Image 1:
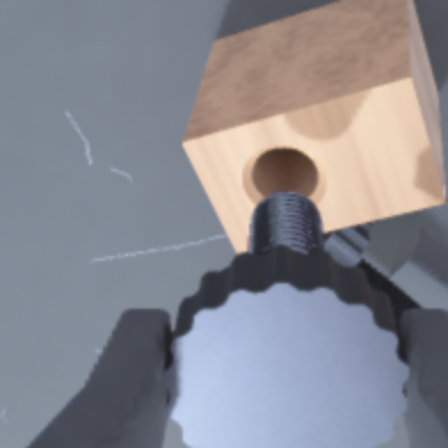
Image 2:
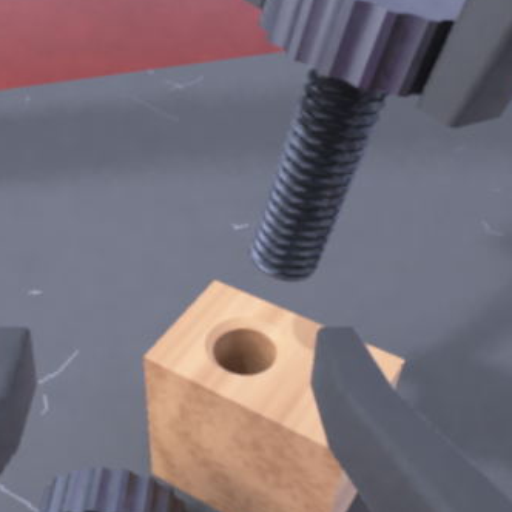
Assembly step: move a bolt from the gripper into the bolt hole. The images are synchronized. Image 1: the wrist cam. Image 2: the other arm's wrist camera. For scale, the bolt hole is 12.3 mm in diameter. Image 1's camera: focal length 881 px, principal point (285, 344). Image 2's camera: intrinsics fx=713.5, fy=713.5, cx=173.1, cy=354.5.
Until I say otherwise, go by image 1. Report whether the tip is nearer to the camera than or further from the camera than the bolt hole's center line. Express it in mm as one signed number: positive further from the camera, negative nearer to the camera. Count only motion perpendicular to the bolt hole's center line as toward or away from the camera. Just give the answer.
-5.3

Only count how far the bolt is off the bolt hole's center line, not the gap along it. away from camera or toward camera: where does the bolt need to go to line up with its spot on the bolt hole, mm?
away from camera, 5.3 mm

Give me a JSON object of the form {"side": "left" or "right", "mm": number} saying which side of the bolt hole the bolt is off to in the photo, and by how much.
{"side": "right", "mm": 1.3}

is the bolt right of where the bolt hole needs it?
yes

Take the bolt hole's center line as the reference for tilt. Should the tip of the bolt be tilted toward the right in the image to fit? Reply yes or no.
yes

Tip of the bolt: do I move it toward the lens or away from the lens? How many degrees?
Toward the lens, 12°

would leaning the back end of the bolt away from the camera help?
yes
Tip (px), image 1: (286, 223)
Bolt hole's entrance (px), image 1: (284, 181)
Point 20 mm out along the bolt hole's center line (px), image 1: (274, 250)
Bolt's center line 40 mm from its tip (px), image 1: (286, 364)
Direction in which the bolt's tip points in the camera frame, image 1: [0.00, -0.54, 0.84]
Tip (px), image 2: (282, 260)
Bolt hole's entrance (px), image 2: (245, 345)
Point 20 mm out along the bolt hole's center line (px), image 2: (251, 264)
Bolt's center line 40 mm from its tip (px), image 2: (371, 21)
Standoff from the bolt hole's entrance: 19.5 mm
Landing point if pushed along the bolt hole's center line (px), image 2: (272, 339)
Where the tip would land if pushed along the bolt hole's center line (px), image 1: (295, 157)

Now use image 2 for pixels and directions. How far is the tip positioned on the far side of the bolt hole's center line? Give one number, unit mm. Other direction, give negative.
2.2

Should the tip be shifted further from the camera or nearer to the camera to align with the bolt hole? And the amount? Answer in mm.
Nearer, 2.2 mm

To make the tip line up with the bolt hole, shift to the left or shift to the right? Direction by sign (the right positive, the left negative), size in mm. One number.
-5.0

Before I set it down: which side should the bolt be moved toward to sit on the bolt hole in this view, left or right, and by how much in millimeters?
Left, 5.0 millimeters
